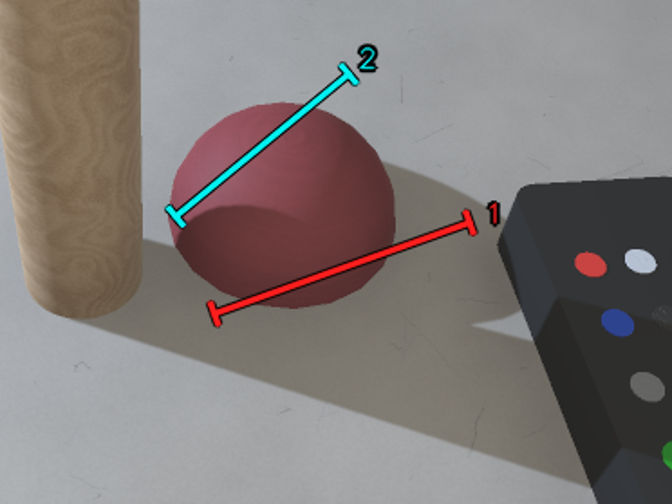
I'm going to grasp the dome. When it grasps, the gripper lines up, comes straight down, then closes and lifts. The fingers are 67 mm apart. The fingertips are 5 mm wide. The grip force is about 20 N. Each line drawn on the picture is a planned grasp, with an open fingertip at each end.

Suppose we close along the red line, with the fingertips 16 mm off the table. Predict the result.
The fingers miss it, and close on air.
